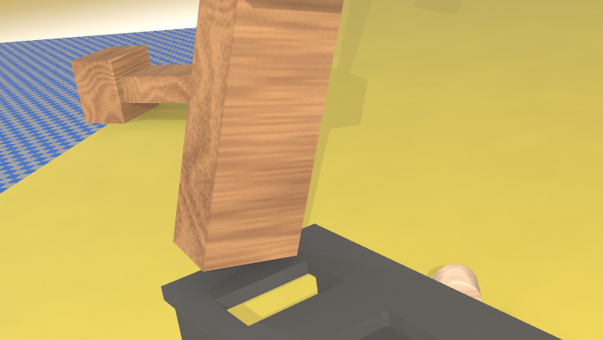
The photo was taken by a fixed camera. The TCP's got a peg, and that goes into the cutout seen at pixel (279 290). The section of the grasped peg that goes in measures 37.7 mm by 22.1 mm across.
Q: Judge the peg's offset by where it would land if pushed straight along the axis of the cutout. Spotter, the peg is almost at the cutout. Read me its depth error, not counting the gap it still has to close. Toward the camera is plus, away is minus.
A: -21.0 mm
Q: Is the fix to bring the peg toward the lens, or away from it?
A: Toward the lens, 21.0 mm.
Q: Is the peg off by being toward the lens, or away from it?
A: Away from the lens, 21.0 mm.
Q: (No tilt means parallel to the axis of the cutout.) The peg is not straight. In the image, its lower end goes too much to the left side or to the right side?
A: left
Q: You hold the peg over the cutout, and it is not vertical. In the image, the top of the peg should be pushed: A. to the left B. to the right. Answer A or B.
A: A
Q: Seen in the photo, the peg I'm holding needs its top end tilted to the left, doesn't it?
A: Yes
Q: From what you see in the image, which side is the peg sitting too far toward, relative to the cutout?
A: The left
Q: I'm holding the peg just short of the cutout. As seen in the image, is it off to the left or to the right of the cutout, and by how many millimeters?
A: To the left, 12.4 mm
